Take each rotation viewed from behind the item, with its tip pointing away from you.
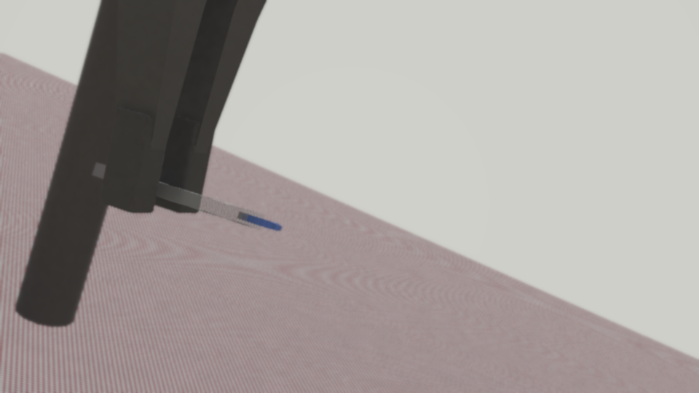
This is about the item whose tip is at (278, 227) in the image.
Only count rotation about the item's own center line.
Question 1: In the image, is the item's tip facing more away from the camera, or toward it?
Toward
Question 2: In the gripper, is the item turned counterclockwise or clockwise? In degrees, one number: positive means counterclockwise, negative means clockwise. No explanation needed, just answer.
9.8
